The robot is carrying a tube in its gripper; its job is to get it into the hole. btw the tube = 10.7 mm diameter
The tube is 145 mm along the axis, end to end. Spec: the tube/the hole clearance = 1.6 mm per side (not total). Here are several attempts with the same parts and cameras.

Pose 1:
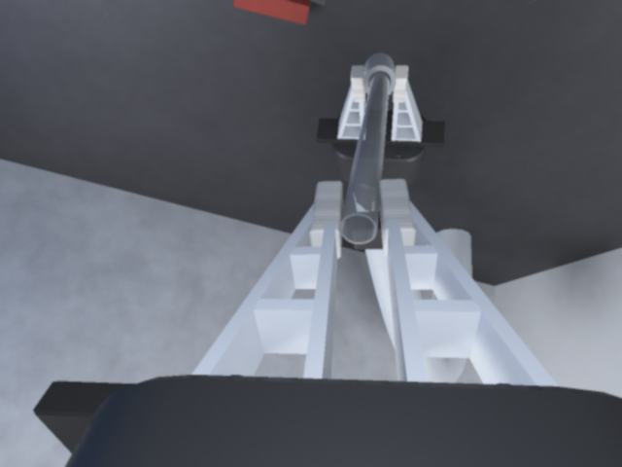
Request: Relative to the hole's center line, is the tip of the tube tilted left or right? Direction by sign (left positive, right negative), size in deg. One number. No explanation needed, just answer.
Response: -3
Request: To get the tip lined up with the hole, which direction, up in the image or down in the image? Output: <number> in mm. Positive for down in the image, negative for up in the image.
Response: 2
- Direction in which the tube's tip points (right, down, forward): [0.18, -0.59, 0.79]
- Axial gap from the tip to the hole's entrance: 11 mm

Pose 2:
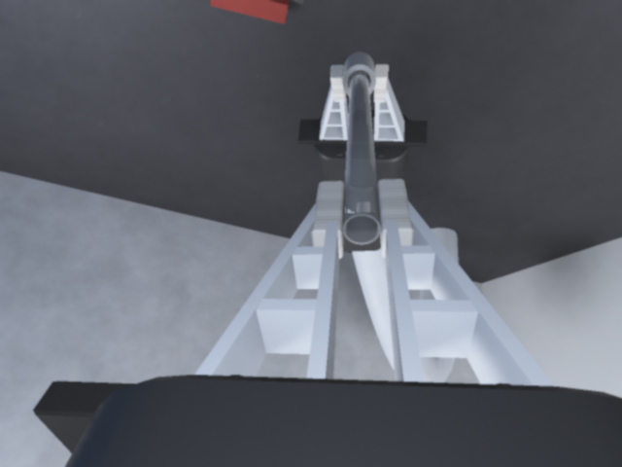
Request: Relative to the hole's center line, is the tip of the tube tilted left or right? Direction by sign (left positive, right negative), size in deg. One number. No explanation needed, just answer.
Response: 0
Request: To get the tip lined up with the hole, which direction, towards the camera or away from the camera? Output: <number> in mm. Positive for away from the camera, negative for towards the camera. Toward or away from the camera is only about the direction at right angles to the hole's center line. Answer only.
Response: 0
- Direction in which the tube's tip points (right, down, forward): [0.09, -0.59, 0.80]
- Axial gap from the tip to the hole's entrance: 4 mm

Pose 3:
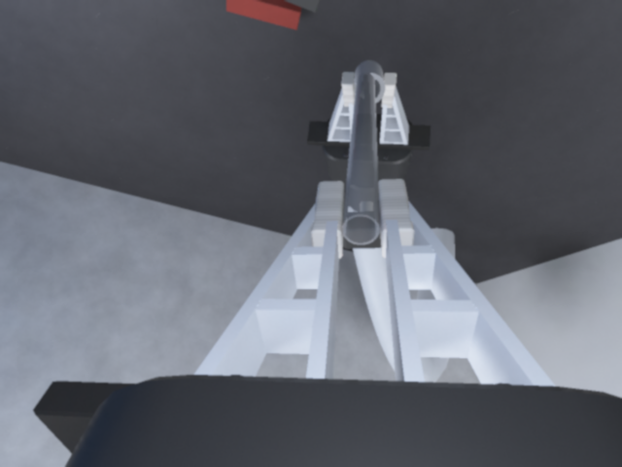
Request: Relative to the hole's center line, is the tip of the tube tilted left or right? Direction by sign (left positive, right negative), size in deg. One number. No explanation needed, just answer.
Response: -1
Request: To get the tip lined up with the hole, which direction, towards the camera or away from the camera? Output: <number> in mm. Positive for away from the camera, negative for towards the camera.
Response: 10
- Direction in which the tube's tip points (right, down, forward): [0.12, -0.60, 0.79]
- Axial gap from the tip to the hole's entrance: 19 mm

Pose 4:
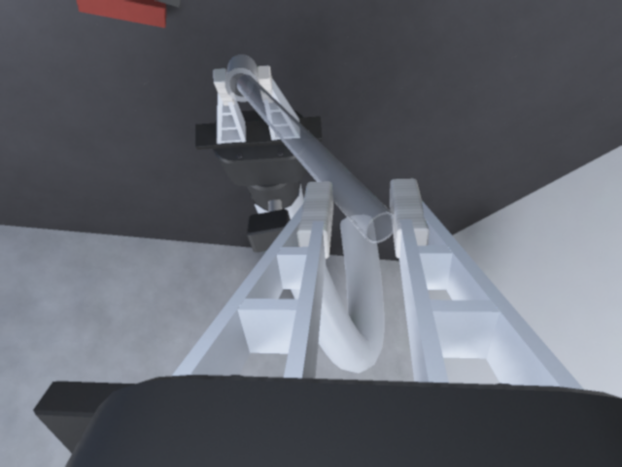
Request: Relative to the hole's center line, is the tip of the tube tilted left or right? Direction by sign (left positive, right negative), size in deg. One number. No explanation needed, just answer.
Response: 16
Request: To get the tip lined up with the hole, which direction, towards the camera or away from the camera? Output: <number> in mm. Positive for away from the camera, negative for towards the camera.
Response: 5
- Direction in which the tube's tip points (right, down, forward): [-0.39, -0.56, 0.73]
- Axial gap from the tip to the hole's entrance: 14 mm

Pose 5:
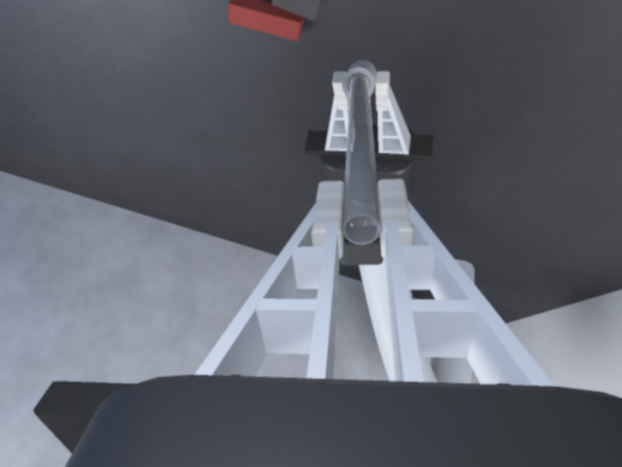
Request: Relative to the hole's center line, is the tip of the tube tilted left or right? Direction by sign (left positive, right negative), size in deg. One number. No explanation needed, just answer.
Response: 5
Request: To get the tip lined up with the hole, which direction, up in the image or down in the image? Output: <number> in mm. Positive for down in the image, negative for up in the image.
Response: 2
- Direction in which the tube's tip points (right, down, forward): [0.09, -0.59, 0.80]
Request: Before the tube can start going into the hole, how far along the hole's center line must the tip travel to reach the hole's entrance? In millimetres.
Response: Can't tell exactly from nearly end-on: probably 0 to 16 mm. A side view would help.
